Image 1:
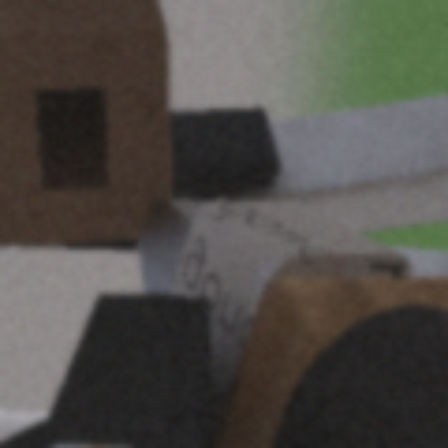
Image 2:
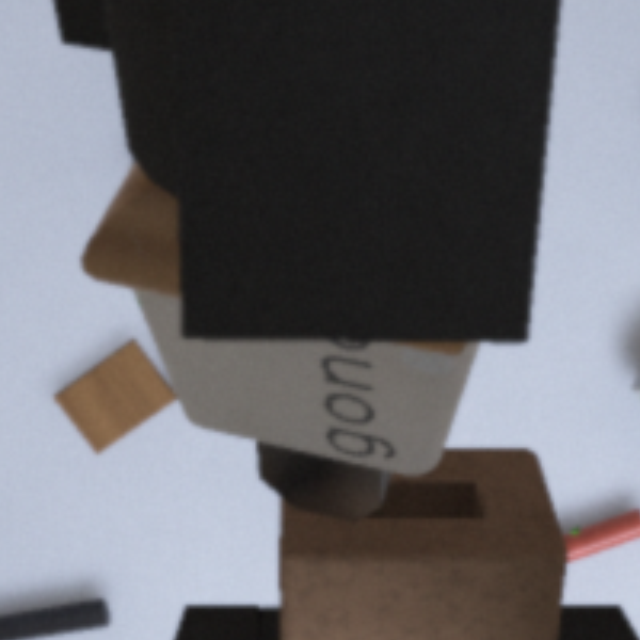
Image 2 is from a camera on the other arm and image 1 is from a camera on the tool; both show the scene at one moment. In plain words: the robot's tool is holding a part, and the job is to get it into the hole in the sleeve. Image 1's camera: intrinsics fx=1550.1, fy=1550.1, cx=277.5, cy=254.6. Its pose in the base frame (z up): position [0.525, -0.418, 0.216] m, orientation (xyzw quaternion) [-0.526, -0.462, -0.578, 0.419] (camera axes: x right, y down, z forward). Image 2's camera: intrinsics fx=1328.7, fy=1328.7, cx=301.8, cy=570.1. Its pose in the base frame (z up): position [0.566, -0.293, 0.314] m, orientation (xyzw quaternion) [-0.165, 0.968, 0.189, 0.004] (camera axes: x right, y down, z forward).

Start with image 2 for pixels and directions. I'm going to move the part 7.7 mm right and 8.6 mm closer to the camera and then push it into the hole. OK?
Not yet. That move goes the wrong way. Swing the part's back end 23° farther from the camera, pivoting on its tip. Twist it 18° counterclockwise, as seen from its back end. Shift the part 7.7 mm right and 8.6 mm farther from the camera. Then guide it straight in.

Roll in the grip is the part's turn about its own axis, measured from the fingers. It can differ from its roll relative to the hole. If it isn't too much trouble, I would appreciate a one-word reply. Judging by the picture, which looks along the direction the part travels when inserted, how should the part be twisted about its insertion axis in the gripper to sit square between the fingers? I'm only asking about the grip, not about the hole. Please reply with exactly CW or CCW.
CCW

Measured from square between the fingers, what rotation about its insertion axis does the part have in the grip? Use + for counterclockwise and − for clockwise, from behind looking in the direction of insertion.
-18°

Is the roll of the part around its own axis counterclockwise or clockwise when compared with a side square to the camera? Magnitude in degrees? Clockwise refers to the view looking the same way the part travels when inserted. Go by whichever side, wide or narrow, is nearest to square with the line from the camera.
clockwise, 17°
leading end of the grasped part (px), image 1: (155, 223)
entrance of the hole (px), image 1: (73, 141)
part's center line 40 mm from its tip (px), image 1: (374, 430)
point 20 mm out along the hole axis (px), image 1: (85, 238)
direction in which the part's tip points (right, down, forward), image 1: [-0.54, -0.47, 0.70]
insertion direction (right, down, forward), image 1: [-0.17, -0.52, 0.84]
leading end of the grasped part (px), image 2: (329, 502)
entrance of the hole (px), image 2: (416, 497)
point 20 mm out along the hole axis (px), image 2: (427, 291)
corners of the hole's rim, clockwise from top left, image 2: (351, 478), (475, 478), (484, 517), (353, 517)
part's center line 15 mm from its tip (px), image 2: (328, 383)
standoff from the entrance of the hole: 4.1 mm
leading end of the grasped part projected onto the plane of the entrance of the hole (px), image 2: (329, 543)
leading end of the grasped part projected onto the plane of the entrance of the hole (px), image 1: (152, 204)
